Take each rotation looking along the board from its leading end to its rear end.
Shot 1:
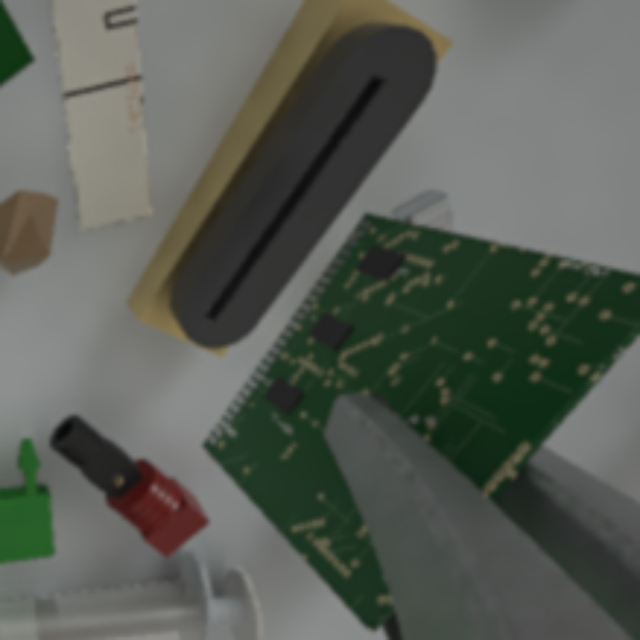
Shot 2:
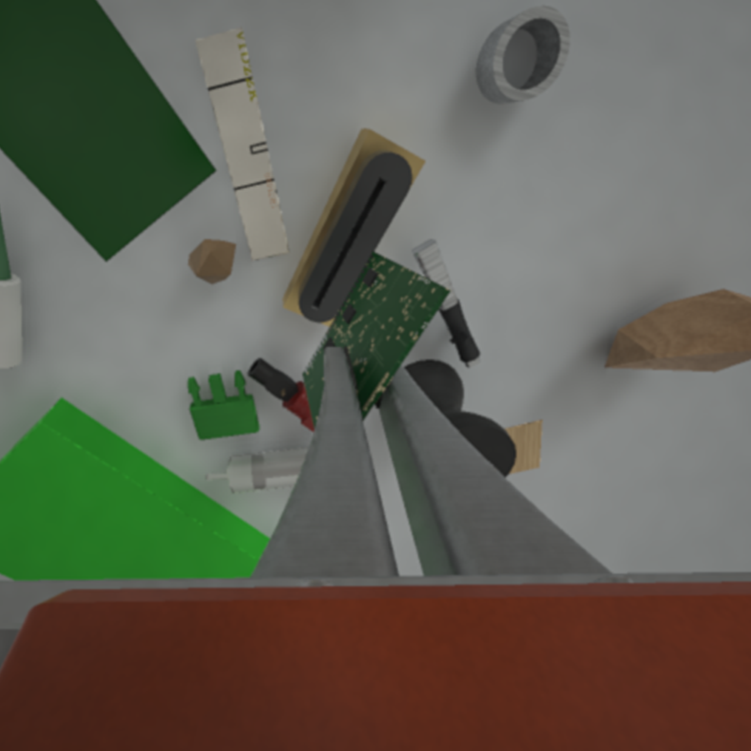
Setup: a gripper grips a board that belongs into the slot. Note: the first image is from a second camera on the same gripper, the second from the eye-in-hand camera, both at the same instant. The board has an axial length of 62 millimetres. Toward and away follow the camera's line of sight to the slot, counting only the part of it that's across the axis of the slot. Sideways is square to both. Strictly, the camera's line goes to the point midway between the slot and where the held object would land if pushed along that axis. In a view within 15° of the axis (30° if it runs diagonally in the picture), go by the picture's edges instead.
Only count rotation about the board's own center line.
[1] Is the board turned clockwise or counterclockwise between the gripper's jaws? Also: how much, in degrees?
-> Counterclockwise, 29°
